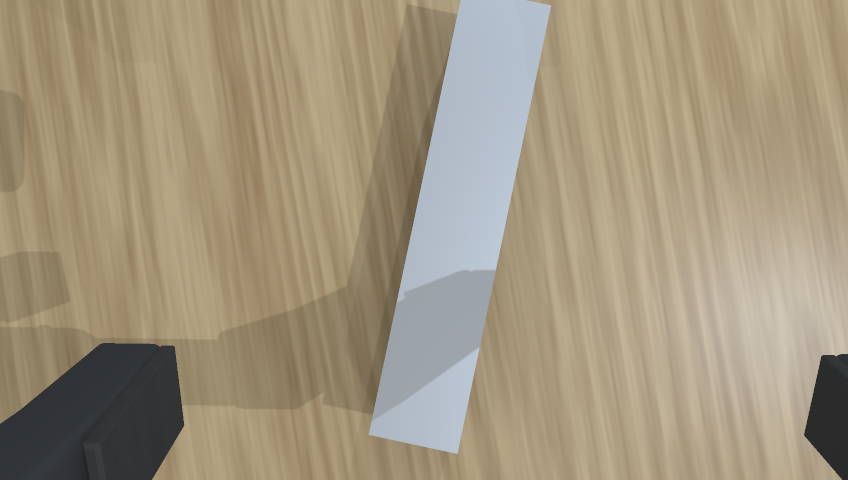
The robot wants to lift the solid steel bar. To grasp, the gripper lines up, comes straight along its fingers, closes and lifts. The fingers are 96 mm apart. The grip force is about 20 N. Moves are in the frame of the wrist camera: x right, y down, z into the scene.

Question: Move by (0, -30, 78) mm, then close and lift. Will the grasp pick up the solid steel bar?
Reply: No
